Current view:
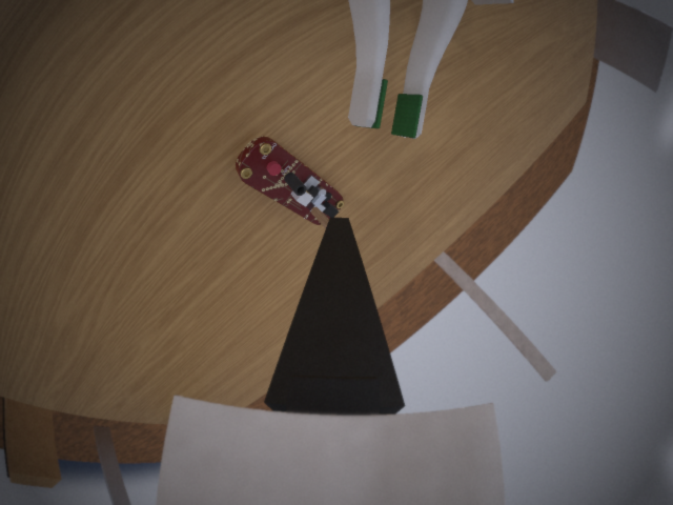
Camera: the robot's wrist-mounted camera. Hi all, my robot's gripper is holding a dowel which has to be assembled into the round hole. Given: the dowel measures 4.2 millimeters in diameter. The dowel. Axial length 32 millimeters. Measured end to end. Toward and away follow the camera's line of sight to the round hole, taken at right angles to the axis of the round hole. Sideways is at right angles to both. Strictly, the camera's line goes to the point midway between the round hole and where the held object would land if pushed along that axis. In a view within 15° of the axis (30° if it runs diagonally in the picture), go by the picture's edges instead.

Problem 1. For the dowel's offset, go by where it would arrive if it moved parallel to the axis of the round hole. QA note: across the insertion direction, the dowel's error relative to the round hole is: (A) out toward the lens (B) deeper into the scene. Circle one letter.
B

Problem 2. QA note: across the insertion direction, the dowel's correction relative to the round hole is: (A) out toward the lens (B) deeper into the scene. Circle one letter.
A
